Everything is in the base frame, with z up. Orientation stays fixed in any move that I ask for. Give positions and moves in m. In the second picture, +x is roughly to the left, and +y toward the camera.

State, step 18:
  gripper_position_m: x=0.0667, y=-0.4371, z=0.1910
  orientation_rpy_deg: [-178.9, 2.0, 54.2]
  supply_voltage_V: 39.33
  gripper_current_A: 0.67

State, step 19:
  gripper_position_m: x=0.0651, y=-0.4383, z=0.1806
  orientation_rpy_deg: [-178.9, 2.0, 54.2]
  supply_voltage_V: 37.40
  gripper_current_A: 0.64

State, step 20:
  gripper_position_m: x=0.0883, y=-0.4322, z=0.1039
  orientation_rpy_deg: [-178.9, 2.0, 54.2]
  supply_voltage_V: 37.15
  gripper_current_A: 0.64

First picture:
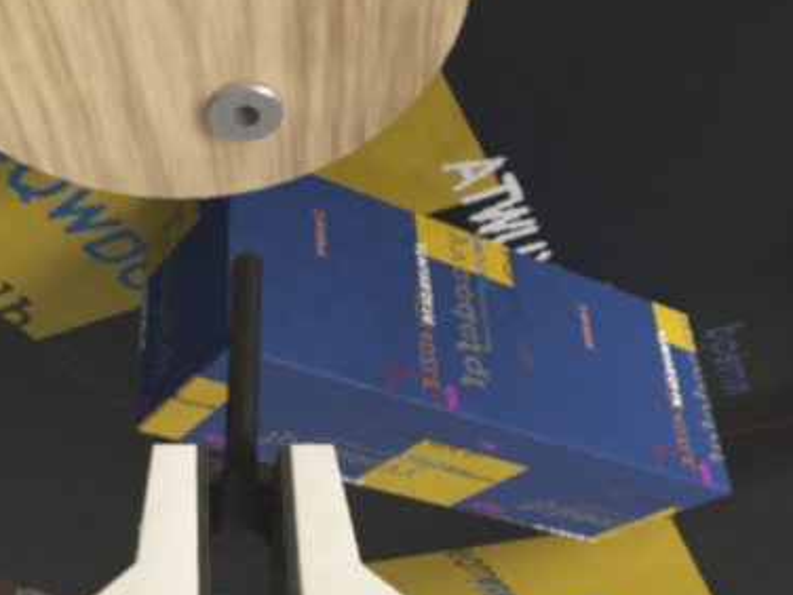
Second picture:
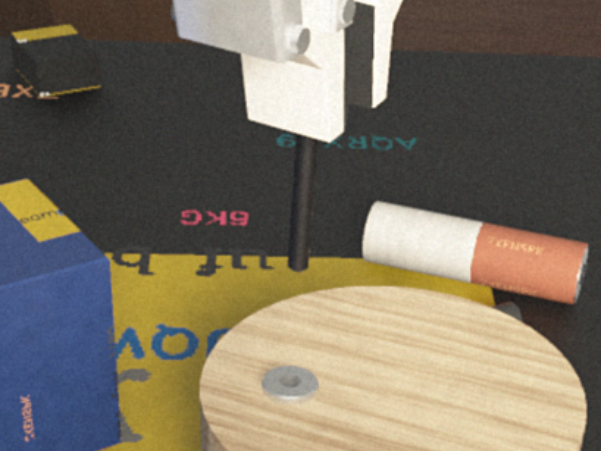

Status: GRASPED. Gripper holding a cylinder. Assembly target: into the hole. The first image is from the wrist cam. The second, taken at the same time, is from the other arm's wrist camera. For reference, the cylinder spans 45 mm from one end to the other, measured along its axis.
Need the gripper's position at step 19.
x=0.0651, y=-0.4383, z=0.1806
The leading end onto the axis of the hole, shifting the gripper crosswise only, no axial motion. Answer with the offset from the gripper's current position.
x=0.0008, y=-0.0006, z=0.0000
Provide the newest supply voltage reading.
37.15 V
